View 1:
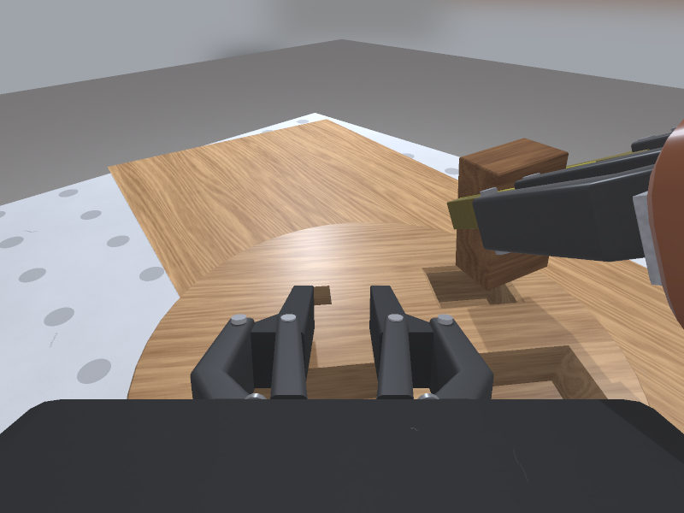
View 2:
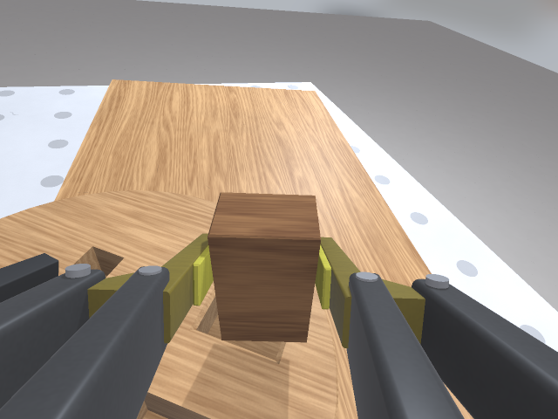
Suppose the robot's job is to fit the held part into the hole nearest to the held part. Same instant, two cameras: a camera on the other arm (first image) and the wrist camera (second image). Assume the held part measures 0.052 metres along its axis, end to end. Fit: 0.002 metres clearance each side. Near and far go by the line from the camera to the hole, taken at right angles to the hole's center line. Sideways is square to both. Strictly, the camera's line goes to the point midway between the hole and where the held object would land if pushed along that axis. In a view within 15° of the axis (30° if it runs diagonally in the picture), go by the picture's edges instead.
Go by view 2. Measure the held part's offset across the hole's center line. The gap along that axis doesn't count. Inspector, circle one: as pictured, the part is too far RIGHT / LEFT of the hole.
Right
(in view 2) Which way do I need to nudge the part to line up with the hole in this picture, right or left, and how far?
Left, 8 mm
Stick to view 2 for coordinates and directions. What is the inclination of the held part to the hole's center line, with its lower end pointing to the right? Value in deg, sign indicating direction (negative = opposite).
+6.0
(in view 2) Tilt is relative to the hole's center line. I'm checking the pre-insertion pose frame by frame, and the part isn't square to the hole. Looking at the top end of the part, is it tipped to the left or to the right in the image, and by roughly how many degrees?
To the left, about 6.0°
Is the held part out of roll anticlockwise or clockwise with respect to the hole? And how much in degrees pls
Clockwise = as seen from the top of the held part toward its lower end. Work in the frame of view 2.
Anticlockwise, 16.7 deg
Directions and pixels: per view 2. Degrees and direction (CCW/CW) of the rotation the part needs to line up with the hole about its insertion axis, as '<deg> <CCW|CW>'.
16.7 CW
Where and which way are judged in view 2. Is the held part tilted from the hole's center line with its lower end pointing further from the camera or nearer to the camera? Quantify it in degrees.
Nearer, 4.3 deg
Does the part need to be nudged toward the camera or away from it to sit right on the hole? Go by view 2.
Away from it
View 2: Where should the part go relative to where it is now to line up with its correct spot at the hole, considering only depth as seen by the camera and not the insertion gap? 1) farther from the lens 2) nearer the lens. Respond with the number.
1
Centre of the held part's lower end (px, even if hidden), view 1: (500, 266)
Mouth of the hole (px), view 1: (470, 284)
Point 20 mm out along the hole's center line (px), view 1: (478, 249)
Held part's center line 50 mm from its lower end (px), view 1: (511, 159)
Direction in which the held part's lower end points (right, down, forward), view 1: [0.13, 0.82, 0.56]
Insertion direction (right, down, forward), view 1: [0.00, 0.81, 0.59]
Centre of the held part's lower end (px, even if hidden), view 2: (265, 316)
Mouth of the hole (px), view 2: (247, 316)
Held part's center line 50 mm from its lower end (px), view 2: (266, 218)
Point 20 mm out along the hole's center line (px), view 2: (250, 289)
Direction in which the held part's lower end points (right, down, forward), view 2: [-0.03, 0.80, 0.60]
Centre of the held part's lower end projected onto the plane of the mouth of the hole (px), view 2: (262, 333)
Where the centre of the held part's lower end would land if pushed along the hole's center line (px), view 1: (493, 289)
